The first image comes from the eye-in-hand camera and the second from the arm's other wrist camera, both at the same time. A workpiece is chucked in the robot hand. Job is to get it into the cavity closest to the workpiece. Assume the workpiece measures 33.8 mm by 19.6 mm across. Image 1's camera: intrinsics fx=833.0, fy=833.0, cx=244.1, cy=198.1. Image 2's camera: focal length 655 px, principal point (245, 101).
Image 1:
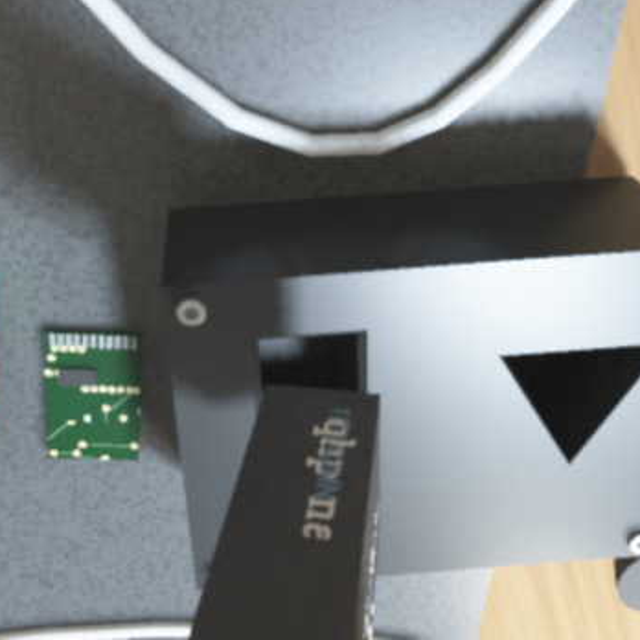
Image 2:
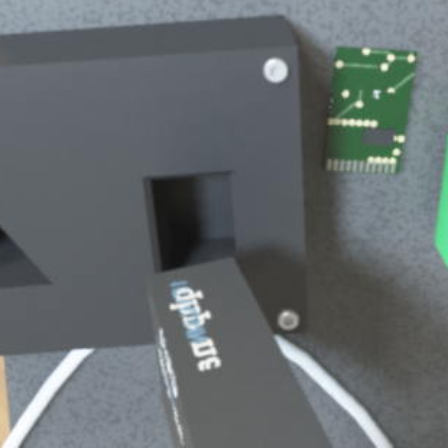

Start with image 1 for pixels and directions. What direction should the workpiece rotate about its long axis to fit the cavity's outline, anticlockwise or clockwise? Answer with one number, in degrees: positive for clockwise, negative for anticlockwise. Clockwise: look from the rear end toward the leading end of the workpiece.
0
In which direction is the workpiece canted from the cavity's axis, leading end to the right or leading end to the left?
Right
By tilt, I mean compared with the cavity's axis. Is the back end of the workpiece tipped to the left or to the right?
left
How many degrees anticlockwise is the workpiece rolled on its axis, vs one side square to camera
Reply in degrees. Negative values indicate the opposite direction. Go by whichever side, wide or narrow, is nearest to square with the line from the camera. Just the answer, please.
+9
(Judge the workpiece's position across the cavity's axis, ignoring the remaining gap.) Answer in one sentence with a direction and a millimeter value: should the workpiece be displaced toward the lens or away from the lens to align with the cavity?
It should be displaced 8 mm away from the lens.
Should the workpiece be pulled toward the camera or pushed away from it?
pushed
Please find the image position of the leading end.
(324, 465)
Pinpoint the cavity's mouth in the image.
(311, 409)
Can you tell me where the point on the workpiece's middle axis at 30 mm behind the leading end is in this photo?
(298, 607)
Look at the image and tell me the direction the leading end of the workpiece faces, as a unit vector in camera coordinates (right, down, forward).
[0.21, -0.41, 0.88]
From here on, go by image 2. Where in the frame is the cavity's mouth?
(195, 239)
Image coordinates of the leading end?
(196, 329)
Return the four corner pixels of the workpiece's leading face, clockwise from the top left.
(145, 275), (232, 256), (242, 377), (162, 399)
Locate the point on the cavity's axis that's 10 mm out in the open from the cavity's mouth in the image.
(194, 260)
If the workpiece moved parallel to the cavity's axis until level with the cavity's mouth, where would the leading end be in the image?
(200, 265)
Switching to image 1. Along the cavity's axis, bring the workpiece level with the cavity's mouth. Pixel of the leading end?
(308, 378)
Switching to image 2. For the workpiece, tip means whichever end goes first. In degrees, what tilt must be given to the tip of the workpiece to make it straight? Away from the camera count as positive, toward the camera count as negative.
-2°
